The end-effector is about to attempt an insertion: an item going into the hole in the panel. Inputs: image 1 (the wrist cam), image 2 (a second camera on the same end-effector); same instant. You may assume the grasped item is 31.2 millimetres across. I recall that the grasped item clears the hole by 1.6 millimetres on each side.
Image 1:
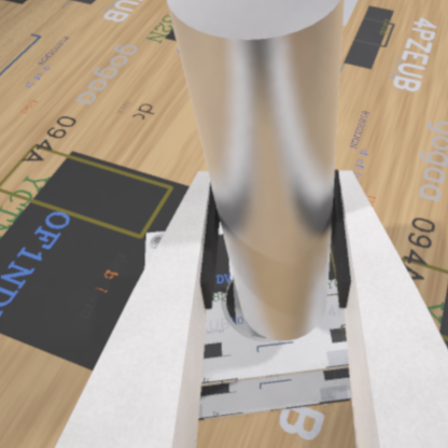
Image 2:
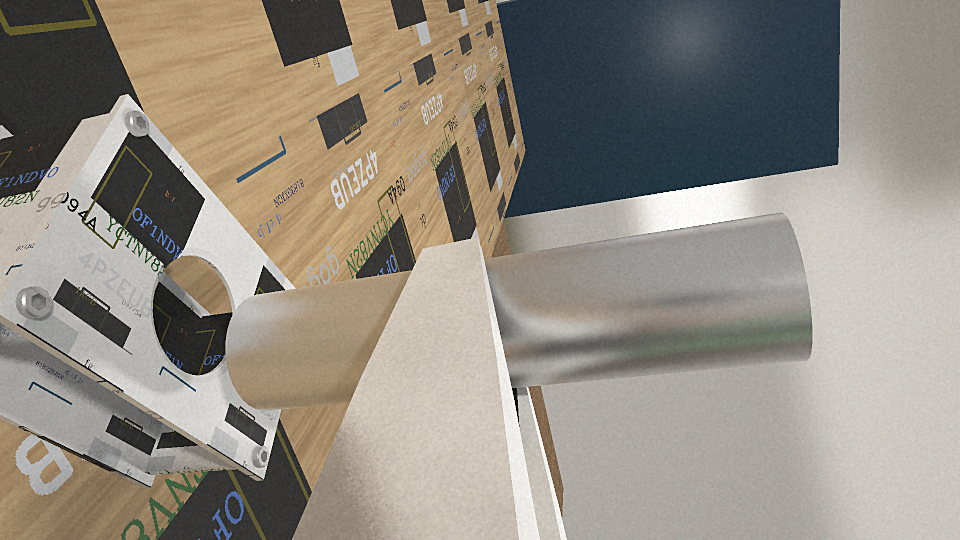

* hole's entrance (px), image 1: [268, 295]
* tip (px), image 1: [283, 298]
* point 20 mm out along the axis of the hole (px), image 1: [267, 271]
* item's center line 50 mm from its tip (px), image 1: [277, 225]
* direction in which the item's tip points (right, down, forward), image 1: [0.04, 0.63, 0.78]
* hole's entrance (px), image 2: [202, 314]
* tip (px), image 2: [265, 351]
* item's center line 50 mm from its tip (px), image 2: [437, 330]
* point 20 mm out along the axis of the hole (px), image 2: [264, 305]
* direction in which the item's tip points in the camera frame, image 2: [-0.95, 0.14, 0.29]
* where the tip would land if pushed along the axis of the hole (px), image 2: [198, 359]
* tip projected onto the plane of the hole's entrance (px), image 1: [283, 322]
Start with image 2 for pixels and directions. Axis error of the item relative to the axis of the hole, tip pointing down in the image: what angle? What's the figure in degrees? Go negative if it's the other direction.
0
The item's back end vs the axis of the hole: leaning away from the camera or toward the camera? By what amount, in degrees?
toward, 3 deg
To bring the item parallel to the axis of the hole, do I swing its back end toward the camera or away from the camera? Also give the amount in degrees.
away, 3 deg
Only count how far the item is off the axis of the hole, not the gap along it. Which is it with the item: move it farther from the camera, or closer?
Move it farther from the camera, 3 mm.
